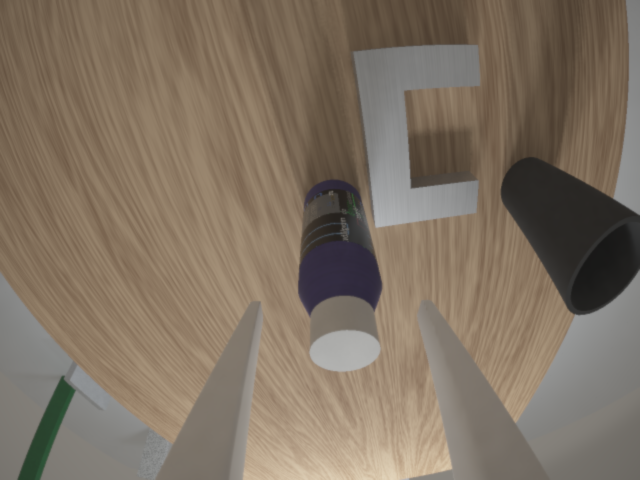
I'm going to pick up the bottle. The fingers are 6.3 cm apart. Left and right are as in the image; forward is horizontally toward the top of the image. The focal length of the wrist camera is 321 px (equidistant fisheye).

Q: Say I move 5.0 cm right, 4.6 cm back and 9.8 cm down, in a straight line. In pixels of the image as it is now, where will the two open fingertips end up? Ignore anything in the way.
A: (356, 254) and (438, 254)

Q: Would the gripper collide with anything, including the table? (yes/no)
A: yes
